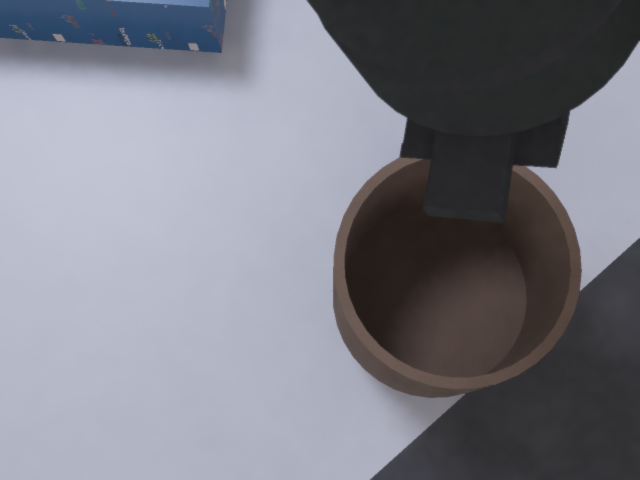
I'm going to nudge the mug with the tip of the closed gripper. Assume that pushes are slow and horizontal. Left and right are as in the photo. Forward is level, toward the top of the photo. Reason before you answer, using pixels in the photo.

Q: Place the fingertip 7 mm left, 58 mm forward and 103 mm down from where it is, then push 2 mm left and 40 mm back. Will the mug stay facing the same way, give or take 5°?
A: Center of mass: (442, 268)
Path: (453, 39) to (449, 145)
Looking along the push, its line passes 1 mm right of the center of mass.
That leaves almost no lever to turn it.
Answer: Yes
